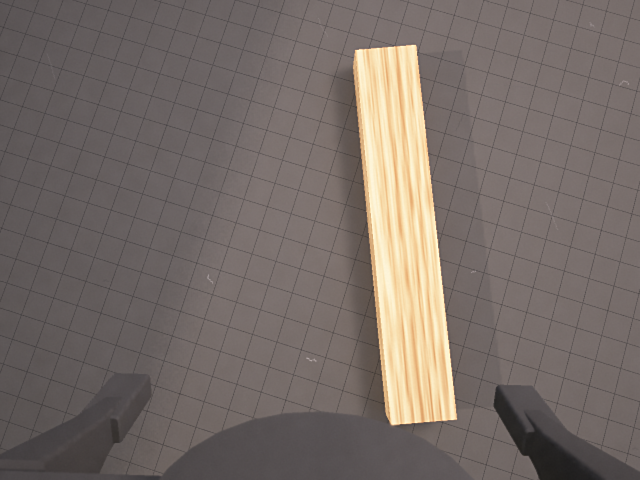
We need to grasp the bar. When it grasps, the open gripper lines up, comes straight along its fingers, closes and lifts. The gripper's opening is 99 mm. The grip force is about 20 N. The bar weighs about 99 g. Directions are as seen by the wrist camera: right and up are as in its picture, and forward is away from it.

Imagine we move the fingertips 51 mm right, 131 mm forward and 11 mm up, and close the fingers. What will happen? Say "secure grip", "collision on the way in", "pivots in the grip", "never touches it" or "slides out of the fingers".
secure grip

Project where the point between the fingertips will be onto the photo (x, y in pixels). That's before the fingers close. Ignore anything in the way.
(408, 295)

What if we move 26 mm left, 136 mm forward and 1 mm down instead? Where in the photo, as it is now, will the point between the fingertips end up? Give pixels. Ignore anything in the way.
(277, 313)

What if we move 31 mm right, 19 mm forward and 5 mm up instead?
(414, 356)

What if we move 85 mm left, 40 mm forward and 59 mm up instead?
(97, 199)

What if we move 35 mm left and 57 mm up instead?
(201, 193)

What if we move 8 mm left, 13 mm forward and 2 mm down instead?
(296, 381)

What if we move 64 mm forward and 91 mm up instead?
(321, 131)

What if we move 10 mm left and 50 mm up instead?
(286, 217)

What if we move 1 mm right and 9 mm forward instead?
(324, 380)
